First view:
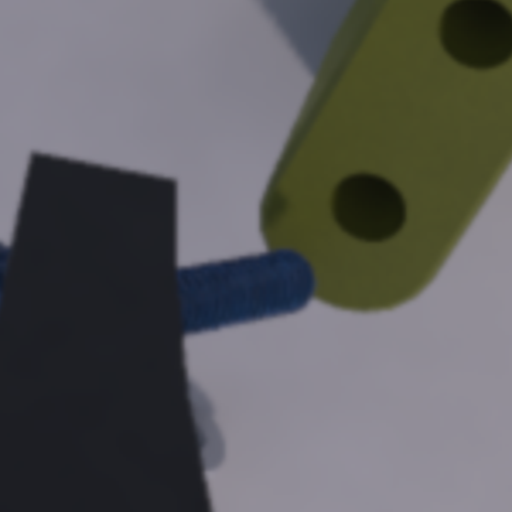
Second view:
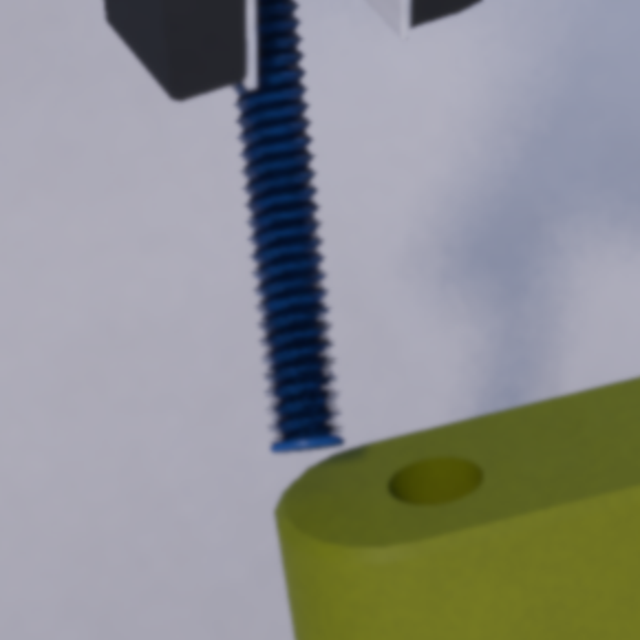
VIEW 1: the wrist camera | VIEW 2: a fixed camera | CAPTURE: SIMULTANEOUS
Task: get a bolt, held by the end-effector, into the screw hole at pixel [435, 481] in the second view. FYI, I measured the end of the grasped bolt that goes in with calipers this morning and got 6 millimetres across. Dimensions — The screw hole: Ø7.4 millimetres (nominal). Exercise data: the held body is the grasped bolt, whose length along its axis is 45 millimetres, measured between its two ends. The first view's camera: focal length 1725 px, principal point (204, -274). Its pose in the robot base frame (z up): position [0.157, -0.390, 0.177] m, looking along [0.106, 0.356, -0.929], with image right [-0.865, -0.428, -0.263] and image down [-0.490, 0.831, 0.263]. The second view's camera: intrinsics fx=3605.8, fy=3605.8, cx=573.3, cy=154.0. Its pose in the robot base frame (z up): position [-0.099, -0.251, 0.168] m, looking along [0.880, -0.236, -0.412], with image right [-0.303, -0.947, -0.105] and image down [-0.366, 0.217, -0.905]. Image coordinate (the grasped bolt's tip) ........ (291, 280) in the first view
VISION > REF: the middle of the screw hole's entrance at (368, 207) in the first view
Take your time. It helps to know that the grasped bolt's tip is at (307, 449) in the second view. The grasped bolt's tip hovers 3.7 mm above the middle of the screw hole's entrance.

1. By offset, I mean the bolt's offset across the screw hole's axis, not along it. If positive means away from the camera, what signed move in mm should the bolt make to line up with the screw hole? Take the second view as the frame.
-1.2 mm

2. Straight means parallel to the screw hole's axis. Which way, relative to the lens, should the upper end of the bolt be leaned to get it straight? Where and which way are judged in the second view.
Toward the lens

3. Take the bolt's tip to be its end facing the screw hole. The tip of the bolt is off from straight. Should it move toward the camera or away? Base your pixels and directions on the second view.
away
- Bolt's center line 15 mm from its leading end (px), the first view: (195, 299)
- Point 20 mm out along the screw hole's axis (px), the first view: (326, 331)
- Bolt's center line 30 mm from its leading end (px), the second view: (267, 62)
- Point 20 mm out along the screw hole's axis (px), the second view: (403, 246)
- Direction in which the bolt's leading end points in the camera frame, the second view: [0.11, 0.98, -0.13]
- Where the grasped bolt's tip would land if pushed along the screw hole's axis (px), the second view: (314, 491)
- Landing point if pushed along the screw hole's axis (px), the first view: (299, 259)
